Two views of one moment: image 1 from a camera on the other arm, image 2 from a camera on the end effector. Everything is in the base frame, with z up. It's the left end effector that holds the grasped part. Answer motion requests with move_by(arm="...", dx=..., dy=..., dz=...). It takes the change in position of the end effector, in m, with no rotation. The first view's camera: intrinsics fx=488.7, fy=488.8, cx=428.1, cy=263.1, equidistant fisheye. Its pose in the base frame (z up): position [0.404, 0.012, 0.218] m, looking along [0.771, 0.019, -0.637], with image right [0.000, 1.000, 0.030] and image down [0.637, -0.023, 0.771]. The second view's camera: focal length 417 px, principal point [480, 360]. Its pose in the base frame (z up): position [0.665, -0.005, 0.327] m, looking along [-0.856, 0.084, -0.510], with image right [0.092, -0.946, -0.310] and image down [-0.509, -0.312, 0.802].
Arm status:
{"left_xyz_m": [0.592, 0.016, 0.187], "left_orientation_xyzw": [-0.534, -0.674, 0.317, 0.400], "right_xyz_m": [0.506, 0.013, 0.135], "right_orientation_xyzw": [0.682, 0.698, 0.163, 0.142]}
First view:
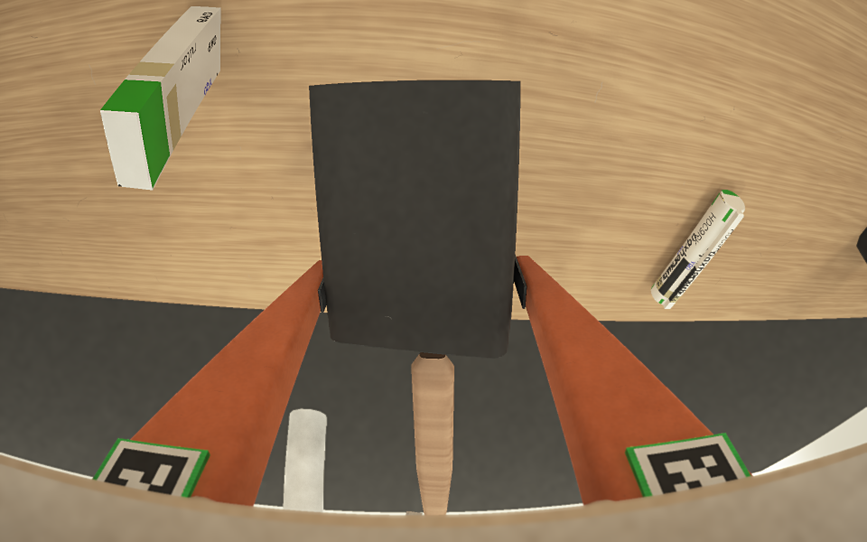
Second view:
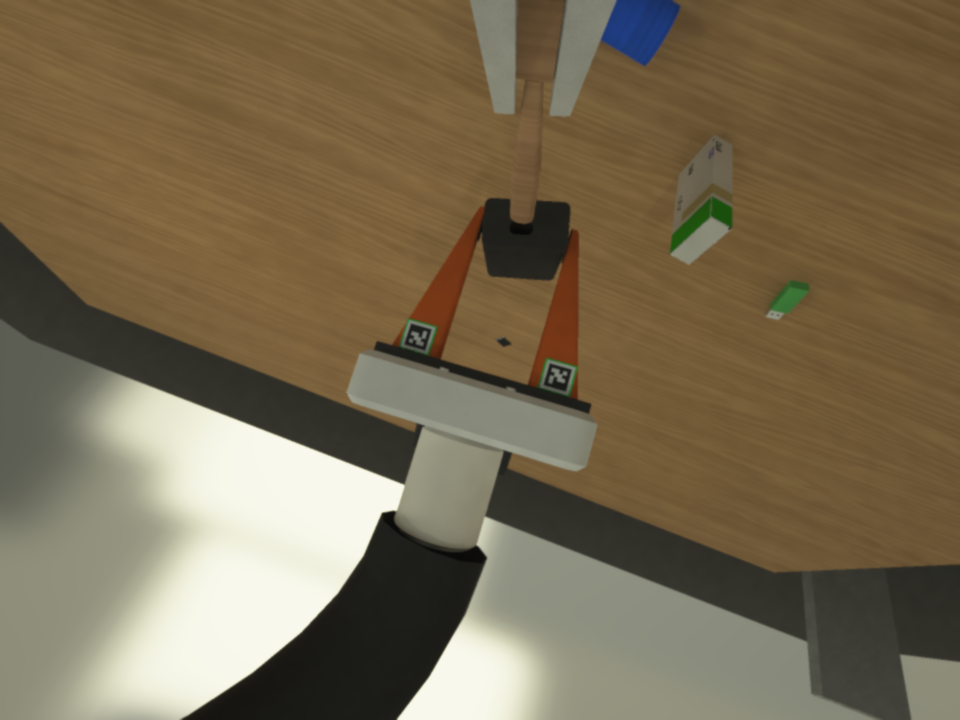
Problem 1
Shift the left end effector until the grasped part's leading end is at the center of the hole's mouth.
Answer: move_by(arm="left", dx=-0.007, dy=-0.001, dz=-0.003)
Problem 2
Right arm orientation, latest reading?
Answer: [0.682, 0.698, 0.163, 0.142]
